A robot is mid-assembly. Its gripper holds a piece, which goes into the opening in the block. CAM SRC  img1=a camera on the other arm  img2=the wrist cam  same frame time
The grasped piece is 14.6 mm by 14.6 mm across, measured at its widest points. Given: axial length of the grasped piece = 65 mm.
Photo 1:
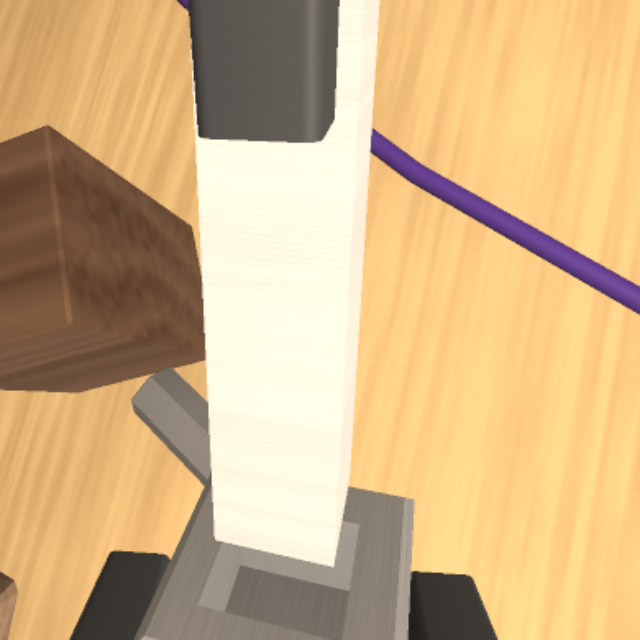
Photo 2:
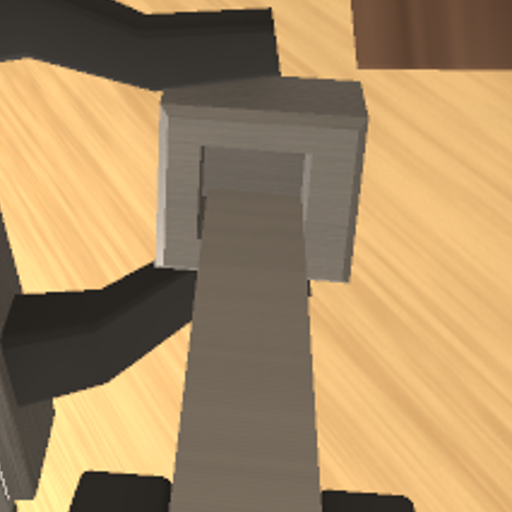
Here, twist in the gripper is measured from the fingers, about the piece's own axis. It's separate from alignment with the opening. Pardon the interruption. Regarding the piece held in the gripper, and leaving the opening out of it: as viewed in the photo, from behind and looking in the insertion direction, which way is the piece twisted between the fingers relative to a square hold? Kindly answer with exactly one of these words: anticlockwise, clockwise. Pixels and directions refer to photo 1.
clockwise
